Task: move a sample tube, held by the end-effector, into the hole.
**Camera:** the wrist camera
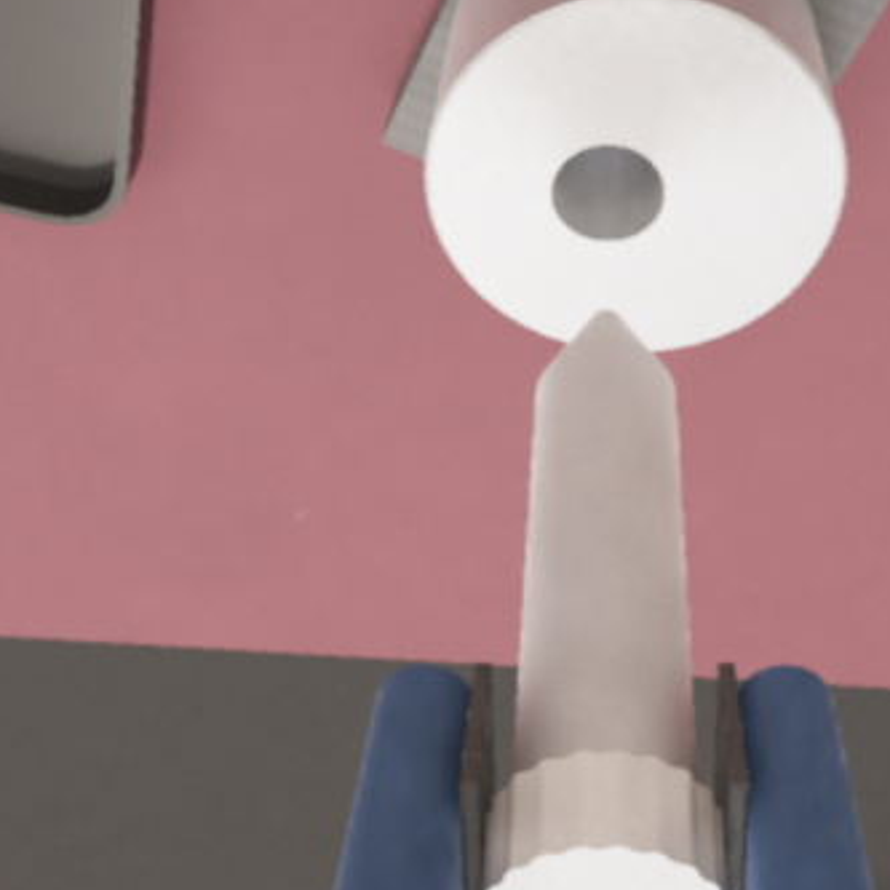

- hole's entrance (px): (607,194)
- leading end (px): (606,321)
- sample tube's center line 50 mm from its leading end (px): (605,579)
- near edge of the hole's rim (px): (608,144)
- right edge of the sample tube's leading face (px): (622,321)
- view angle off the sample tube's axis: 37°
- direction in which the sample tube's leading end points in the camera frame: [0.00, -0.56, 0.83]
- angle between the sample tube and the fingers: 12°
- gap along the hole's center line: 38.5 mm
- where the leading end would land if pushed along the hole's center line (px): (606,181)
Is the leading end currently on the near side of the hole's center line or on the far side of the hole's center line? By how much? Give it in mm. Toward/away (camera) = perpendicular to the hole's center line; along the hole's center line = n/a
near side, 2.6 mm
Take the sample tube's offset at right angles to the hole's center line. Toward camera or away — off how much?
2.6 mm toward the camera.
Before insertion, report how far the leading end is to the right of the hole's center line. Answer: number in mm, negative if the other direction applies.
-0.2
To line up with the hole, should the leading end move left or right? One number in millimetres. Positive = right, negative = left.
0.2
